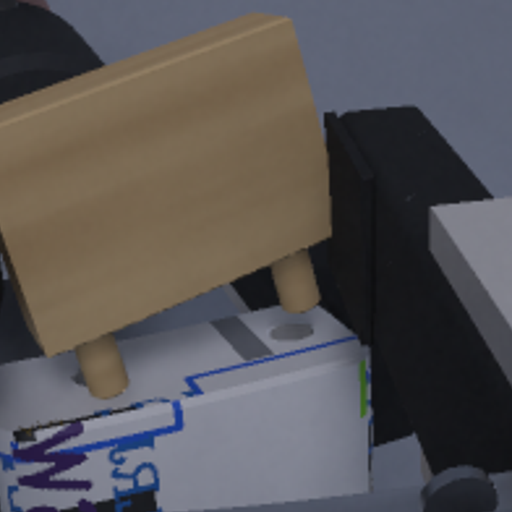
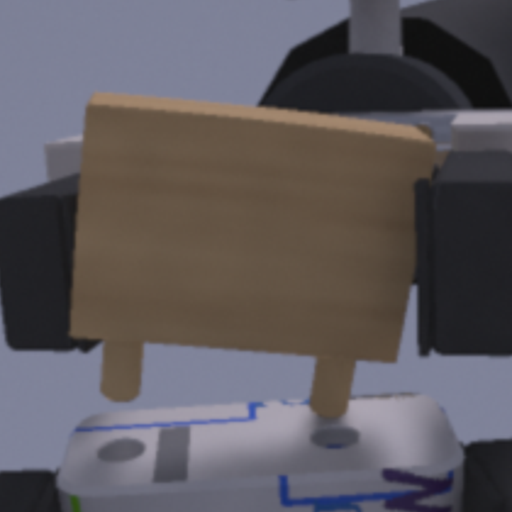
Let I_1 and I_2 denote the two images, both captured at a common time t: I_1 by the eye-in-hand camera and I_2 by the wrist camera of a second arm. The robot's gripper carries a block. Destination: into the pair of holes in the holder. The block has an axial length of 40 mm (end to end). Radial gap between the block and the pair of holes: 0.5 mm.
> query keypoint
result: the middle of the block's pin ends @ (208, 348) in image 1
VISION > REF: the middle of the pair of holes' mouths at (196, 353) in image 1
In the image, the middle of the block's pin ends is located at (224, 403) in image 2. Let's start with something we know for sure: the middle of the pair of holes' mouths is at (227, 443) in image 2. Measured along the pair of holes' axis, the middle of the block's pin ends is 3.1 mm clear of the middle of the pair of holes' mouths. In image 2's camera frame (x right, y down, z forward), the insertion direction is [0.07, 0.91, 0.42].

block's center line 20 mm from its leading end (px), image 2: (242, 264)
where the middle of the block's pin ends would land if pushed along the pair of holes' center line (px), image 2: (226, 424)
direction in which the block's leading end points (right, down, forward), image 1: [0.29, 0.94, 0.19]
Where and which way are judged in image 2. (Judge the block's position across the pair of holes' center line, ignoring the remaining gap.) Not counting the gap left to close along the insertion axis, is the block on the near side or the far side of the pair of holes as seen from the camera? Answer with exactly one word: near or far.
far
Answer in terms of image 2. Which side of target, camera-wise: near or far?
Far.
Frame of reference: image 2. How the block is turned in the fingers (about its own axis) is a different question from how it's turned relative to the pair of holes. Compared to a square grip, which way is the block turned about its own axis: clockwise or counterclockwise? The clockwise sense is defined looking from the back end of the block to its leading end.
counterclockwise
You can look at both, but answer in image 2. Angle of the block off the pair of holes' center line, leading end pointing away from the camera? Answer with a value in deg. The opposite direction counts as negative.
1
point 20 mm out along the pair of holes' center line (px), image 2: (216, 301)
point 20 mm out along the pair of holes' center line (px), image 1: (182, 219)
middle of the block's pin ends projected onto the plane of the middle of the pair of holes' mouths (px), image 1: (210, 369)
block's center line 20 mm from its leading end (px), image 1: (167, 215)
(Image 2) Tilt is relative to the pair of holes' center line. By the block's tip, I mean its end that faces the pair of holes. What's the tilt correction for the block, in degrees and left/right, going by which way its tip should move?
10° right
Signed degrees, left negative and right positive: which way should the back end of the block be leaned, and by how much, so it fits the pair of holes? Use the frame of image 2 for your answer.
-10°
